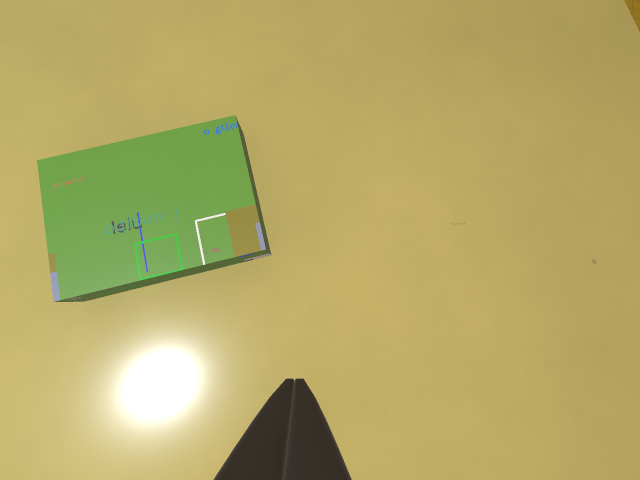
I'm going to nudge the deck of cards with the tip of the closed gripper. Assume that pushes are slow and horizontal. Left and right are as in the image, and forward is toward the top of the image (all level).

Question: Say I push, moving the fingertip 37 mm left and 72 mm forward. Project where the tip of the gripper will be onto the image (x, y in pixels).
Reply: (211, 219)

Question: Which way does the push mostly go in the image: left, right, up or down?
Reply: up

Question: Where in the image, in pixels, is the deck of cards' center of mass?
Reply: (158, 209)

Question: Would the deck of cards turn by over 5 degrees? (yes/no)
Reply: yes
